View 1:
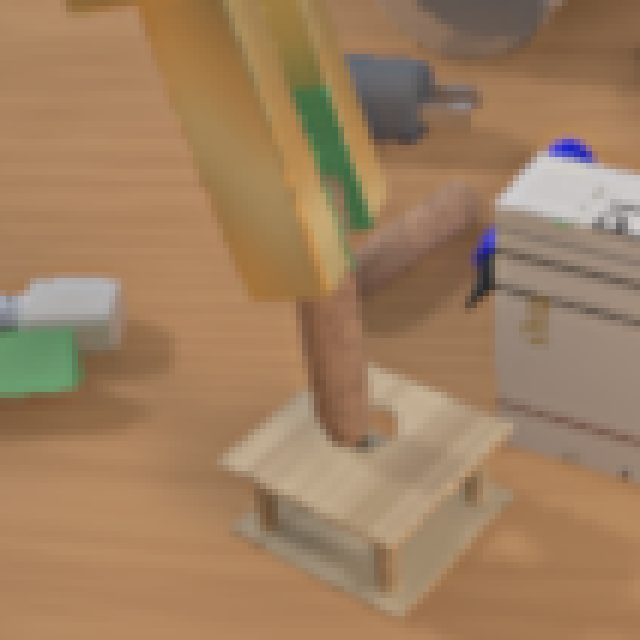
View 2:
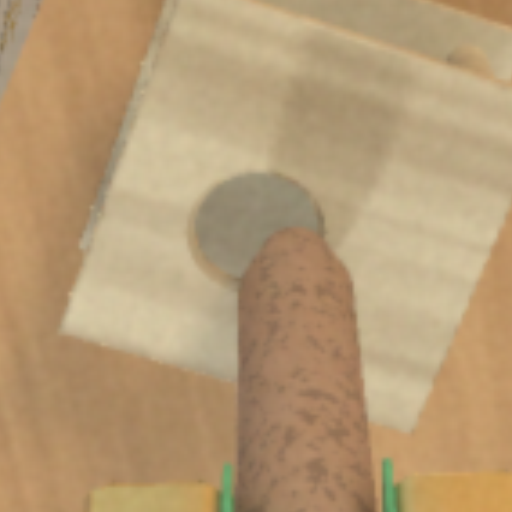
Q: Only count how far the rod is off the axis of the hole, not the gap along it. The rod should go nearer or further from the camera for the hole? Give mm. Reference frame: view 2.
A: Nearer, 2.7 mm.
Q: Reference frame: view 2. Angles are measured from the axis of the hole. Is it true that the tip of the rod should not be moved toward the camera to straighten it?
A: Yes
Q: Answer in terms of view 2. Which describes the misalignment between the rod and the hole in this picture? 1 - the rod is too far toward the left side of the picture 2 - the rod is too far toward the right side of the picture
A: 2
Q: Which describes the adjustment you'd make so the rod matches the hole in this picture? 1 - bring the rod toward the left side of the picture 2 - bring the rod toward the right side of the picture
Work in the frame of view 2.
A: 1
